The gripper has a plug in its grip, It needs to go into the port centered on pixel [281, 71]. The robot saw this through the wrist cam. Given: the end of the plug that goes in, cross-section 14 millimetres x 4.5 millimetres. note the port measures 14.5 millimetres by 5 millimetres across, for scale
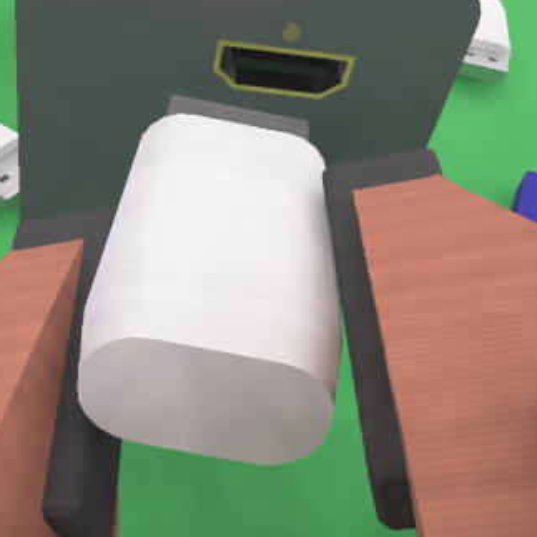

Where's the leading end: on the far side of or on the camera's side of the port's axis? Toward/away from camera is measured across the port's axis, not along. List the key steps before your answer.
Leading end at [235, 126], port at [281, 71]
Gap along the axis ≈ 12.2 mm
Pushed straight in, it lands at [233, 61]
Its miss has a component of 14.8 px towards the camera
Scale that way ≈ 7.38 px/mm
Offset = 14.8 / 7.38 = 2.0 mm
Answer: Camera's side
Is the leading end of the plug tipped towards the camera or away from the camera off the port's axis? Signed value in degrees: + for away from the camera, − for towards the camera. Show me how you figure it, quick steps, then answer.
If it were straight, the plug would be seen about 37° from end-on
It's seen about 26° from end-on
Its rear end leans 37 - 26 = 11° towards the camera, so its leading end points away from the camera
Answer: 11
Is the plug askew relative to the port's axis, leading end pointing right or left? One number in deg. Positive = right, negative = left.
3
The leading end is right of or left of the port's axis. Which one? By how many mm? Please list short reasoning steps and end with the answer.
Leading end at [235, 126], port at [281, 71]
Gap along the axis ≈ 12.2 mm
Pushed straight in, it lands at [233, 61]
Its miss has a component of 47.5 px left
Scale that way ≈ 8.73 px/mm
Offset = 47.5 / 8.73 = 5.4 mm
Answer: 5.4 mm left
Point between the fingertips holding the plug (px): [225, 215]
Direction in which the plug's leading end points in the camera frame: [0.08, -0.52, 0.85]
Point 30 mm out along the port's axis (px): [304, 262]
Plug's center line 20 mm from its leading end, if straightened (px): [241, 270]
